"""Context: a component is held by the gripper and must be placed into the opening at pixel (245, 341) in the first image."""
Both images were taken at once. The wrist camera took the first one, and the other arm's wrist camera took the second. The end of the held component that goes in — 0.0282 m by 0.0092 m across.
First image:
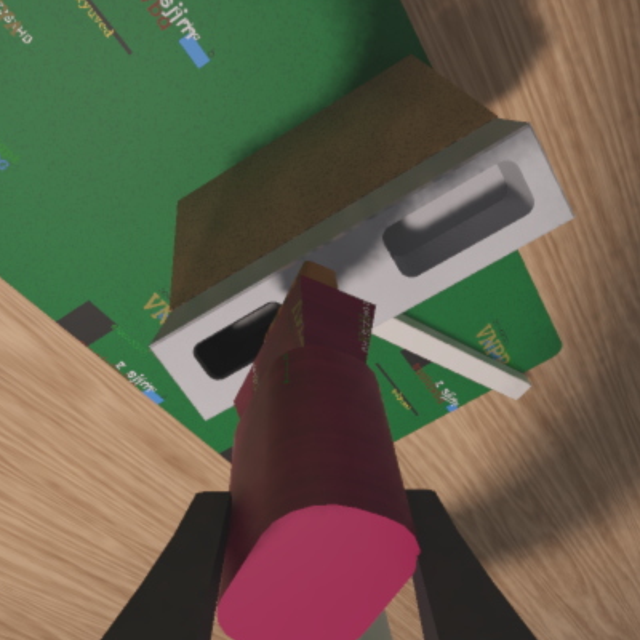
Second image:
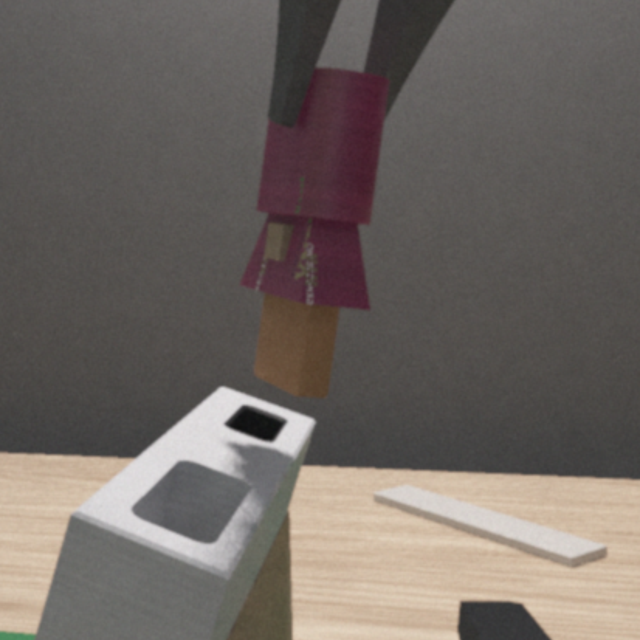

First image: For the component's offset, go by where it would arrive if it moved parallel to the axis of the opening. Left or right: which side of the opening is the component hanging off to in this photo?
right
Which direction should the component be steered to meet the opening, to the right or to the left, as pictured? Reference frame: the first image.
It should be steered to the left.
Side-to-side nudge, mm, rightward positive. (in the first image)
-14 mm
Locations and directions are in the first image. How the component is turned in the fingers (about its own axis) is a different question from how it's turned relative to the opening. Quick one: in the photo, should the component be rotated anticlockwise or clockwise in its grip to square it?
It should be rotated anticlockwise in its grip.
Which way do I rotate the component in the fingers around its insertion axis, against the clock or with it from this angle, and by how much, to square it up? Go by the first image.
Against the clock, 26°
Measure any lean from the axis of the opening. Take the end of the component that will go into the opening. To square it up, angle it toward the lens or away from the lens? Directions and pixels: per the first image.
Away from the lens
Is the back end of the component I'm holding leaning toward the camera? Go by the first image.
No.
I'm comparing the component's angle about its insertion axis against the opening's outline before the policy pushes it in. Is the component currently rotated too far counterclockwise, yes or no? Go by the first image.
Yes.
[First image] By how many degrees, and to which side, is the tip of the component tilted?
4° to the left
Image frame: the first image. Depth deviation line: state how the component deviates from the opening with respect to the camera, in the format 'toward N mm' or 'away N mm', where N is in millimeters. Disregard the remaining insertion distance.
toward 23 mm
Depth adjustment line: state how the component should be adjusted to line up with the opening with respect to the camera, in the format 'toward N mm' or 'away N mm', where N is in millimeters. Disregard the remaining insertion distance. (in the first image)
away 23 mm
